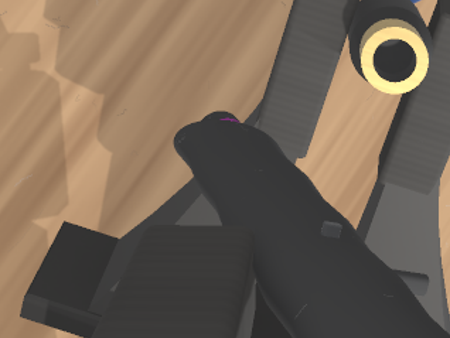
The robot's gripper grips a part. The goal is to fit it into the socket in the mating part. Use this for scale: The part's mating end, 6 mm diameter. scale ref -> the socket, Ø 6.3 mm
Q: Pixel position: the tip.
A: x=217, y=134

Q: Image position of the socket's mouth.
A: x=394, y=60

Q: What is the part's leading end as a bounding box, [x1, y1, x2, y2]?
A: [194, 110, 241, 158]

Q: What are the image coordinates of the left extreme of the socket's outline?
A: x=372, y=60

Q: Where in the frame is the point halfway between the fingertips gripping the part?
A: x=358, y=271

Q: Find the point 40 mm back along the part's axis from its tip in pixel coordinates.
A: x=339, y=296

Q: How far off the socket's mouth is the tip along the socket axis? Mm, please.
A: Can't tell exactly when looking along the axis: roughly 10 to 25 mm. A look from the side would settle it.

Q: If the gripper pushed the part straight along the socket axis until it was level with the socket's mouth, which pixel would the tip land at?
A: x=234, y=90

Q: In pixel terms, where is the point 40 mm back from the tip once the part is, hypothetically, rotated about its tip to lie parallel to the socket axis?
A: x=154, y=298

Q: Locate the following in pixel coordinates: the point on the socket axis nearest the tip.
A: x=406, y=99

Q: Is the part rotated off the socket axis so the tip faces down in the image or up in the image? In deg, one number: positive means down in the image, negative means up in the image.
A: -1.3

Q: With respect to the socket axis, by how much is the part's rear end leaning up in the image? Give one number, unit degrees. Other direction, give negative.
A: -1.3

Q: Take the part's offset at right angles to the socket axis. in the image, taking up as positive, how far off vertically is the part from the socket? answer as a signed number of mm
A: -4 mm

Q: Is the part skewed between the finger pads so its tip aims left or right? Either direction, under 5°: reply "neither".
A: Left
